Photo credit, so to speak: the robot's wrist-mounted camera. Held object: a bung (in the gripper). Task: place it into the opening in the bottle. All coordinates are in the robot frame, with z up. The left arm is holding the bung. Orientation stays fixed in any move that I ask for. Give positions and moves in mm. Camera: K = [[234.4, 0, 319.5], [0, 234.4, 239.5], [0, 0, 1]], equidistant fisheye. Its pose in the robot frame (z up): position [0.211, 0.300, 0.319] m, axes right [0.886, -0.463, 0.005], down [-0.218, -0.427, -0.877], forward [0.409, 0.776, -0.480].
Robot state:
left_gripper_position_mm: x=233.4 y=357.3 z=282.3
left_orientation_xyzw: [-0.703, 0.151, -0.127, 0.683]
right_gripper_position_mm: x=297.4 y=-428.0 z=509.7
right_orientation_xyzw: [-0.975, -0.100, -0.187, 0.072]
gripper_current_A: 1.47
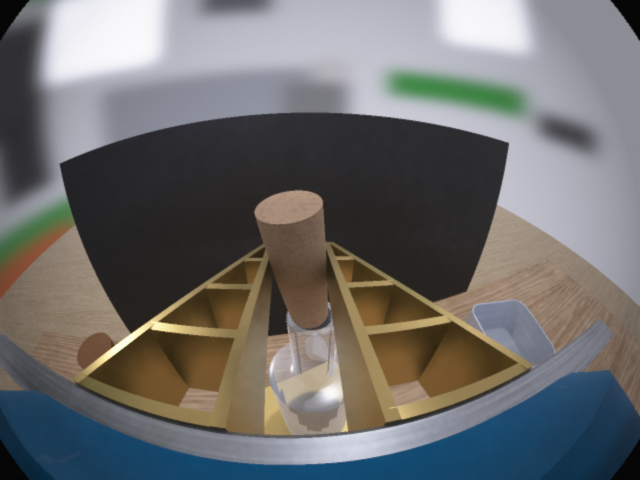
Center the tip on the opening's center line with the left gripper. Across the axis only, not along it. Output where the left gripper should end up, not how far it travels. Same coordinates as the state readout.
x=237.9 y=364.2 z=282.3
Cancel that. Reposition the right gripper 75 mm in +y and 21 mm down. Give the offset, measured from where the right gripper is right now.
x=0.0 y=75.0 z=-21.0
